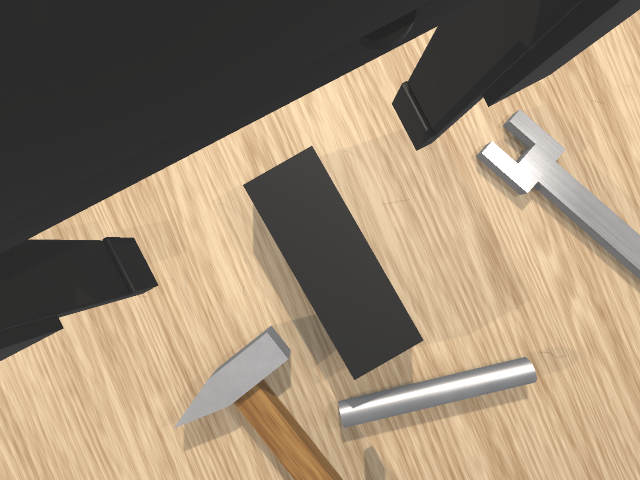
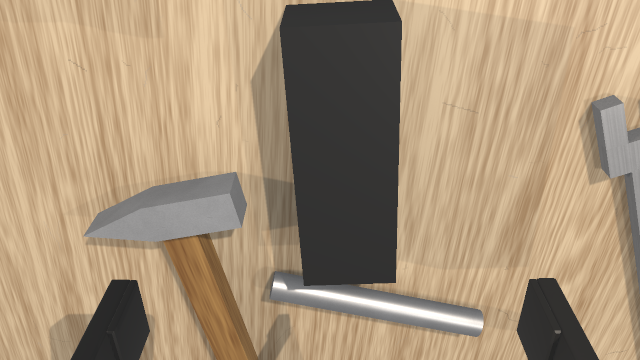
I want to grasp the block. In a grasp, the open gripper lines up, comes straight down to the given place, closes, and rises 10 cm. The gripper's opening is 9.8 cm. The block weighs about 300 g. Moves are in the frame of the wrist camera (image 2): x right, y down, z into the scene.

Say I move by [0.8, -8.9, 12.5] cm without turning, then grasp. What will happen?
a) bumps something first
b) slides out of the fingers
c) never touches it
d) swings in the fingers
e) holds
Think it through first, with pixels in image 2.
Open fingertips: [244, 66] and [443, 64]
Their height above the table: 2.0 cm
Way in: clear.
The fingers overlap it by 2.2 cm from their tips.
Width at the pads: 5.3 cm
Once gripped, the pads press on it head-on.
Weight: about 300 g
Center of mass: [344, 153], 4.9 cm horizontally from the middle of where it's gripped
The pads can hold that.
Answer: e

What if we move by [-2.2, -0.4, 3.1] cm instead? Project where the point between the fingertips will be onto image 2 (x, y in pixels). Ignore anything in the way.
[260, 268]

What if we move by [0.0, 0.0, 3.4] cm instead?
[329, 280]

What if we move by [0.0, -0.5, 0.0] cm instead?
[331, 285]

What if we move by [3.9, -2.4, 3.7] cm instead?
[448, 207]

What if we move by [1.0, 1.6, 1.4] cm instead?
[365, 350]

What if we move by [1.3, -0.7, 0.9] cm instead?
[376, 273]

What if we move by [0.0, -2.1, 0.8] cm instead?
[331, 222]
